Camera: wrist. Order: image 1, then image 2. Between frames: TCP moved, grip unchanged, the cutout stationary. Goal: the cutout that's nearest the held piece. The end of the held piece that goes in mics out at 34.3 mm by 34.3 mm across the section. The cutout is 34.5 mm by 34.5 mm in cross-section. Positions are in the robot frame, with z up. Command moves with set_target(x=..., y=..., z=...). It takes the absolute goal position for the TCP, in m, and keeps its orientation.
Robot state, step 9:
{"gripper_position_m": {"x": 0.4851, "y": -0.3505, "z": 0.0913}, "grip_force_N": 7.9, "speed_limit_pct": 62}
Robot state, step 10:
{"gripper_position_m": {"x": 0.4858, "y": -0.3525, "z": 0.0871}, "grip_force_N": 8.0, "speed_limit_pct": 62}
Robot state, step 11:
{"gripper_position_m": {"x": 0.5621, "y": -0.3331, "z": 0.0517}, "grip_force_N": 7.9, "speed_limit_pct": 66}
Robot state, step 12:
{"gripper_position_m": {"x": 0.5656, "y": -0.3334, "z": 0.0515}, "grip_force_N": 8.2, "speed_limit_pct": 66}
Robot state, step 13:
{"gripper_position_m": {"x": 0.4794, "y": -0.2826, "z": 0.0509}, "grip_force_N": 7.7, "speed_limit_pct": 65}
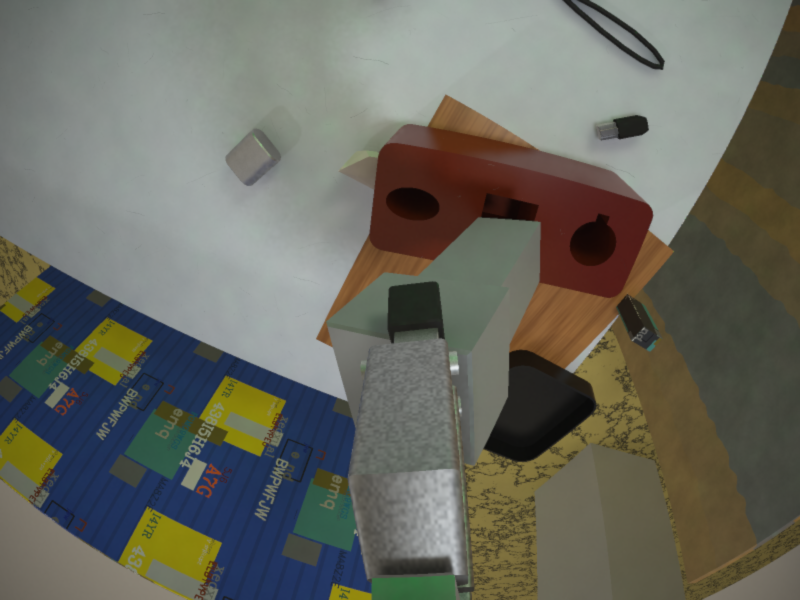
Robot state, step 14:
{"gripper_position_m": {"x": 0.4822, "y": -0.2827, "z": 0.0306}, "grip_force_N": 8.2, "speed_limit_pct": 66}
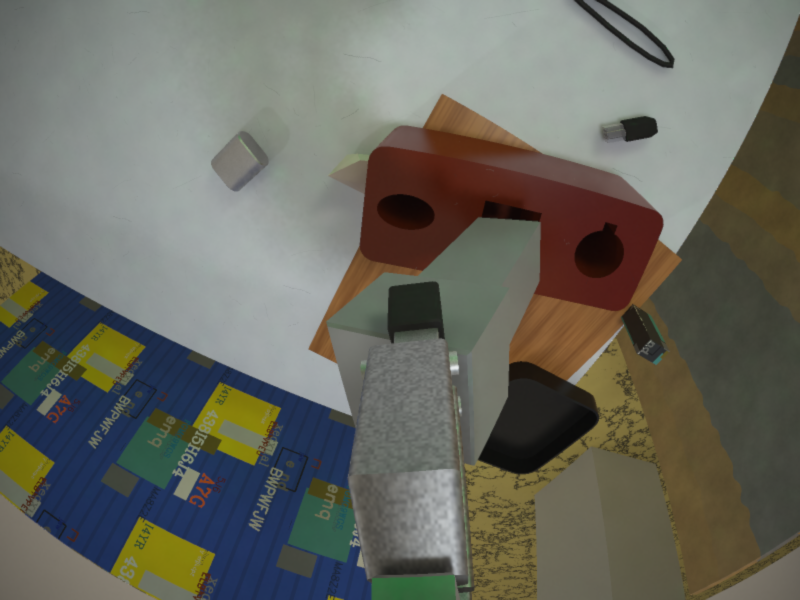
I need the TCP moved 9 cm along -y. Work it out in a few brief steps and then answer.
Now at {"x": 0.4822, "y": -0.2827, "z": 0.0306}
Move by {"x": 0.0000, "y": -0.0900, "z": 0.0000}
x: 0.4822 + 0.0000 = 0.4822
y: -0.2827 - 0.0900 = -0.3727
z: 0.0306 + 0.0000 = 0.0306
So: set_target(x=0.4822, y=-0.3727, z=0.0306)

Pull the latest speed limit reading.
66%
